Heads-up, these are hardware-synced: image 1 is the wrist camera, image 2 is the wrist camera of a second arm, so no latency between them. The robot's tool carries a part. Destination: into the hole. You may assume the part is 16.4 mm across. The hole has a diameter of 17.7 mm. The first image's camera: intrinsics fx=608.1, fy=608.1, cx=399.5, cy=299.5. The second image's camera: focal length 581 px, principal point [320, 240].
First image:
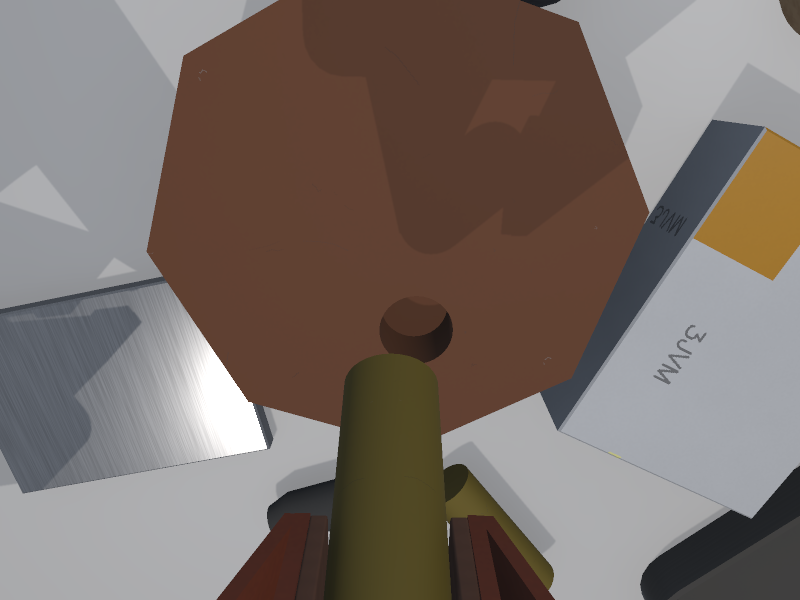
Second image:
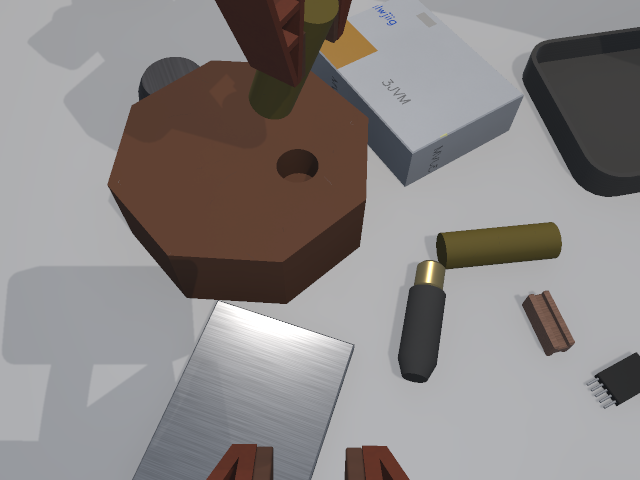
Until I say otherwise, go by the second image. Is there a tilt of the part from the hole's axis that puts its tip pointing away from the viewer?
yes
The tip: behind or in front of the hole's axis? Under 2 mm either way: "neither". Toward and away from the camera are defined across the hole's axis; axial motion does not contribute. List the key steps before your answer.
The second image: tip at [271, 99], hole at [297, 165]
The first image: tip at [391, 387], hole at [416, 330]
Let g be the gap along the axis, d the offset away from the second image's camera, and s the offset to the right in the second image
s ≈ -8.4 mm
In the second image it looks 23.7 mm out along the axis: 0.62 g + 0.79 d + 0.02 s = 23.7
In the first image it looks 9.5 mm out along the axis: 0.39 g - 0.47 d + 0.79 s = 9.5
Solving: g = 40.0 mm, d = -1.2 mm
Answer: neither
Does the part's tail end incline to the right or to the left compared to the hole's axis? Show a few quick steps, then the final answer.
Tip at [271, 99]
30 mm back along its center line: [292, 46]
If it were straight, that would be at [265, 30]
The difference has a component of 25.8 px to the right
At about 3.22 px/mm, that's 25.8 / 3.22 = 8.0 mm
Its tail end leans asin(8.0 / 30) = 15° that way, so its tip points to the left
Answer: right
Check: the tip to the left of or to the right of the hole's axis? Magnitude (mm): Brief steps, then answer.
Tip at [271, 99], hole at [297, 165]
Gap along the axis ≈ 40.0 mm
Pushed straight in, it lands at [277, 168]
Its miss has a component of 20.2 px to the left
Scale that way ≈ 2.4 px/mm
Offset = 20.2 / 2.4 = 8.4 mm
Answer: 8.4 mm left
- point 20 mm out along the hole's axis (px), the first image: [419, 368]
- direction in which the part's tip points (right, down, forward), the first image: [0.00, -0.64, 0.77]
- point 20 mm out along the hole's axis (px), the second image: [296, 133]
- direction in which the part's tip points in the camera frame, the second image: [-0.29, 0.33, 0.90]
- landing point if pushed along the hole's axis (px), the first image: [392, 306]
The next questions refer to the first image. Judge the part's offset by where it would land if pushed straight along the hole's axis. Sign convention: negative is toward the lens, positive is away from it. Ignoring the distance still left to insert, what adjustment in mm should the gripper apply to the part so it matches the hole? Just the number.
6.5
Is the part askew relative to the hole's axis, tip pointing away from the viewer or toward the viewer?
toward
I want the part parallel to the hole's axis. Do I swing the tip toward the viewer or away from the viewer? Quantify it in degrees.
19° away
